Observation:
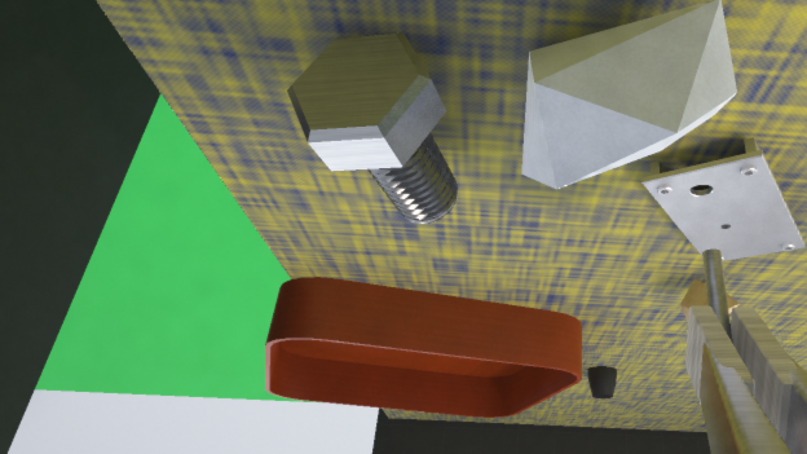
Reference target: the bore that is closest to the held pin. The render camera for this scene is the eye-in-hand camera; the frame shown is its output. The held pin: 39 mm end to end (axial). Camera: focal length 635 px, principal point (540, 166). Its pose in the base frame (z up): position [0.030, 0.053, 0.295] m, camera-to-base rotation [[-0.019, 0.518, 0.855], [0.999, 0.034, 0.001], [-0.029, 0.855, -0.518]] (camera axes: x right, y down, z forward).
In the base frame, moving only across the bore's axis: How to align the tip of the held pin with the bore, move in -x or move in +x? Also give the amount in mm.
+x, 3 mm
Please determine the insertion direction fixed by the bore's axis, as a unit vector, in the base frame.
[0.00, 0.00, -1.00]
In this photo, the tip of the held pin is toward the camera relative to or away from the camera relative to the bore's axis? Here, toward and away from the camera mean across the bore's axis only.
toward
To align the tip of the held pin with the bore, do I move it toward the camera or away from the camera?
away
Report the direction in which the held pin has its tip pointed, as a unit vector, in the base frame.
[0.00, 0.00, -1.00]
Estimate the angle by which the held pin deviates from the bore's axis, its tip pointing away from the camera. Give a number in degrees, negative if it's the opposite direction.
0.0
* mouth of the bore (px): (701, 190)
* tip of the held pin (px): (711, 252)
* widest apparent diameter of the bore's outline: 23 px
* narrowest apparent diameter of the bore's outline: 11 px
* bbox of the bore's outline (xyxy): [689, 185, 712, 195]
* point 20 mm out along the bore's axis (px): (708, 248)
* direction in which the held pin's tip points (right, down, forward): [0.03, -0.85, 0.52]
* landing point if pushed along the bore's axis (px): (703, 185)
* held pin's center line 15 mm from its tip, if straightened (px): (717, 302)
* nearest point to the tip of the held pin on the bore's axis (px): (709, 257)
